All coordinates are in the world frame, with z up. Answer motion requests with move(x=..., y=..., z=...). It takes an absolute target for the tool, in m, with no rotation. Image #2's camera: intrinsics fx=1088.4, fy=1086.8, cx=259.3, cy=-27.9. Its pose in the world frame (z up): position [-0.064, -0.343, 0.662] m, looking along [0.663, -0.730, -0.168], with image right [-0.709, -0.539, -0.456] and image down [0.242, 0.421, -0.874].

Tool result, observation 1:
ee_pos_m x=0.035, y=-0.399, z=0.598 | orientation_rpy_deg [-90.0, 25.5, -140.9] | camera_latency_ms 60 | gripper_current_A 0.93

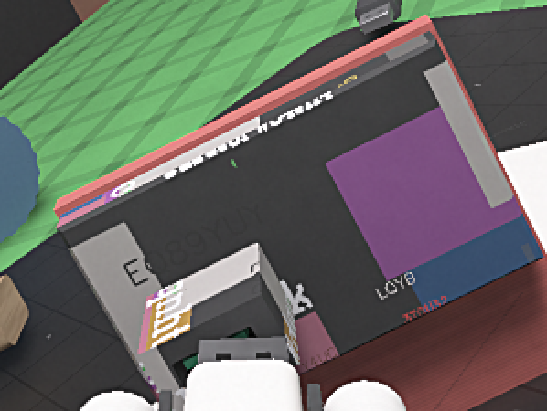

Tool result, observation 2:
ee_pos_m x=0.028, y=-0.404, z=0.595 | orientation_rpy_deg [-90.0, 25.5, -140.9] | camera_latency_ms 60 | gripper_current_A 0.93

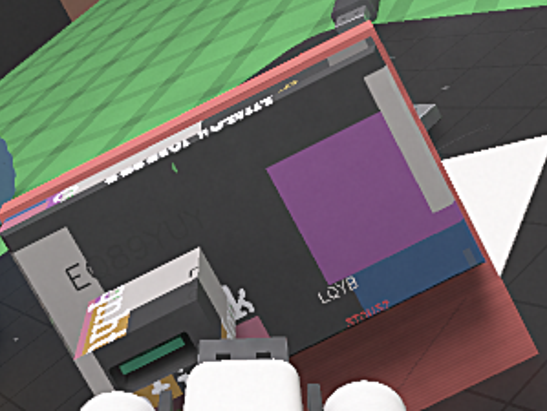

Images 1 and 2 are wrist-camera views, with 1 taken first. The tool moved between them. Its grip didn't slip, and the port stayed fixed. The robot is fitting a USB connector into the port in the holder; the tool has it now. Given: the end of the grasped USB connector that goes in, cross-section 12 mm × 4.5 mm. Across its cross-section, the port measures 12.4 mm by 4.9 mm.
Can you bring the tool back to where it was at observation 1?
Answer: move(x=0.035, y=-0.399, z=0.598)
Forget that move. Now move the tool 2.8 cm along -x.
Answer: move(x=0.000, y=-0.404, z=0.595)
